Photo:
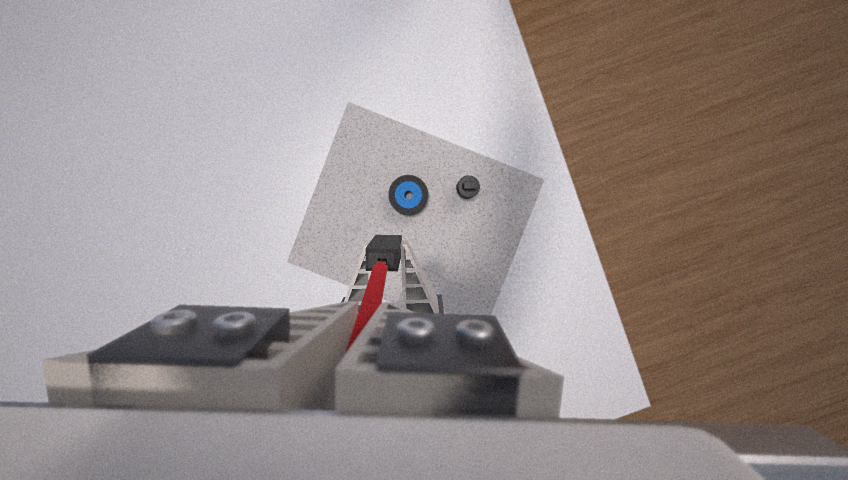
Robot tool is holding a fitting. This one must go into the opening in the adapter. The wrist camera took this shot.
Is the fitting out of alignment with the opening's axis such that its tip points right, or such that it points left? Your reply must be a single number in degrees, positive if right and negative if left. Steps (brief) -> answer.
Tip at [381, 263]
50 mm back along its center line: [371, 304]
If it were straight, that would be at [364, 303]
The difference has a component of 7.4 px right
At about 3.38 px/mm, that's 7.4 / 3.38 = 2.2 mm
Its back end leans asin(2.2 / 50) = 3° that way, so its tip points left
Final answer: -3
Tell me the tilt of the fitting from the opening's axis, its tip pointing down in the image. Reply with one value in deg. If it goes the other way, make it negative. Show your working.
Tip at [381, 263]
50 mm back along its center line: [371, 304]
If it were straight, that would be at [364, 303]
The difference has a component of 0.9 px down in the image
At about 3.22 px/mm, that's 0.9 / 3.22 = 0.3 mm
Its back end leans asin(0.3 / 50) = 0° that way
Final answer: 0
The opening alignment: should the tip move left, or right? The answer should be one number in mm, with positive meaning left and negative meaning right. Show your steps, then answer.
Tip at [381, 263], opening at [382, 260]
Gap along the axis ≈ 4.4 mm
Pushed straight in, it lands at [382, 260]
Its miss has a component of 0.1 px right
Scale that way ≈ 2.25 px/mm
Offset = 0.1 / 2.25 = 0.0 mm
Final answer: 0.0
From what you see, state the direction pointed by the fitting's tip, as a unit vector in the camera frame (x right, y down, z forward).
[-0.06, -0.19, 0.98]
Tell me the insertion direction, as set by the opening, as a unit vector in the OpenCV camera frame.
[-0.01, -0.18, 0.98]
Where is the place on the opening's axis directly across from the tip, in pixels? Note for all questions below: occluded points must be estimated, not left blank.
[381, 262]
